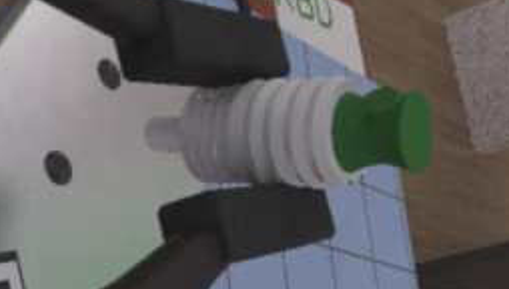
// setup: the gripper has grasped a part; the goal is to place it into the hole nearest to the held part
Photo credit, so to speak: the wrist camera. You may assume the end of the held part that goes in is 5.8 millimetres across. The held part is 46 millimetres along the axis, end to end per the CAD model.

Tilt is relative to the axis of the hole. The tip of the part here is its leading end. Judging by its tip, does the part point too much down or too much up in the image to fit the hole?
up
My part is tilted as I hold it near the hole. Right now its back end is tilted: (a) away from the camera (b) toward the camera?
b
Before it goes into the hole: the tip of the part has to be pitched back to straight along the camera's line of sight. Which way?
Toward the lens
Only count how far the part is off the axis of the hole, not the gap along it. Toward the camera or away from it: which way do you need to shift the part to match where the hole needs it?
Toward
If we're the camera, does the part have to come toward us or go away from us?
toward us
